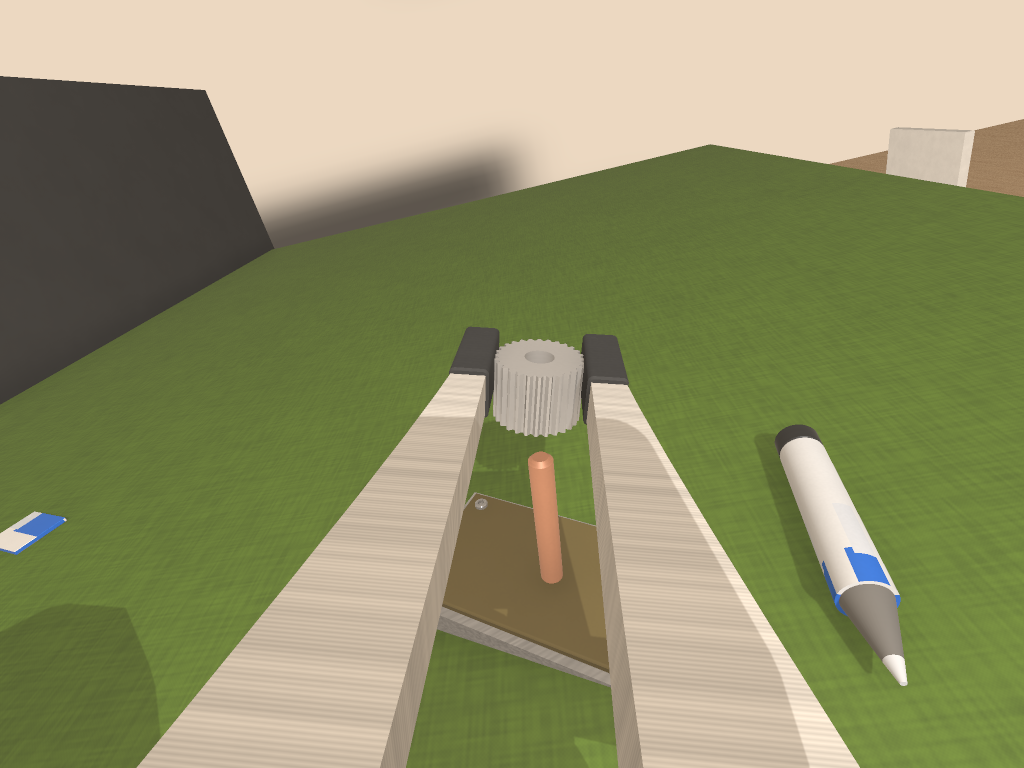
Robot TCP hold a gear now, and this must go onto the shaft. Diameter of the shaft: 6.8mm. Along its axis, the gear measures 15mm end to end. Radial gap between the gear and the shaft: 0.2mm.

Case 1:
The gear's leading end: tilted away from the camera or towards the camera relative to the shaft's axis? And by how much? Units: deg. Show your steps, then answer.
If it were straight, the gear would be seen about 56° from end-on
It's seen about 59° from end-on
Its rear end leans 59 - 56 = 3° away from the camera, so its leading end points towards the camera
=> Towards, 3°
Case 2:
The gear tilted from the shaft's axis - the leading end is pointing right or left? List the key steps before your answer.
Leading end at (536, 412)
10 mm back along its center line: (538, 377)
If it were straight, that would be at (532, 378)
The difference has a component of 5.8 px right
At about 4.15 px/mm, that's 5.8 / 4.15 = 1.4 mm
Its rear end leans asin(1.4 / 10) = 8° that way, so its leading end points left
=> Left
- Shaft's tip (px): (540, 456)
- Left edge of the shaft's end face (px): (532, 457)
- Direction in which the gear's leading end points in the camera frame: [-0.03, 0.88, 0.47]
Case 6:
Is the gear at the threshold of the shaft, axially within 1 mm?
No
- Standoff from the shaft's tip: 13.1 mm
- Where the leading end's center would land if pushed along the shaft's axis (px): (540, 453)
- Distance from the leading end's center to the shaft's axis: 1.2 mm
